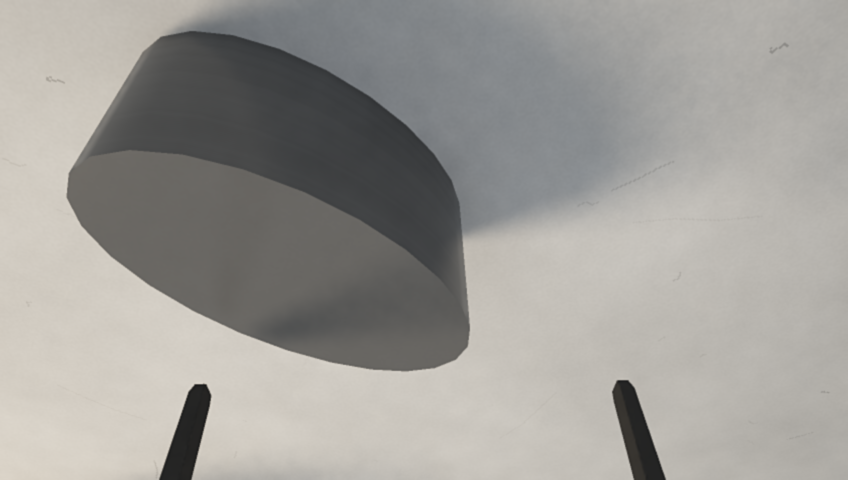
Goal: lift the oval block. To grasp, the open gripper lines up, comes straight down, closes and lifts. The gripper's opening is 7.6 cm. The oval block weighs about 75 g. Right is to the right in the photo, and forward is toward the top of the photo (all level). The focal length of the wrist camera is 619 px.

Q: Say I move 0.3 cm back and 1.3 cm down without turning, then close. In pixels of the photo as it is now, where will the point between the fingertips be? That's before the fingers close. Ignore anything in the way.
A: (411, 343)

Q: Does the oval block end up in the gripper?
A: No.

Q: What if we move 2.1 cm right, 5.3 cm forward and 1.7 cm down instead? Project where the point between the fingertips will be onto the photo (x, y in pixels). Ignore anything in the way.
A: (554, 90)

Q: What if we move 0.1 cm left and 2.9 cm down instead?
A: (409, 273)

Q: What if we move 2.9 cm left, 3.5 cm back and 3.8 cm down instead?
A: (307, 336)
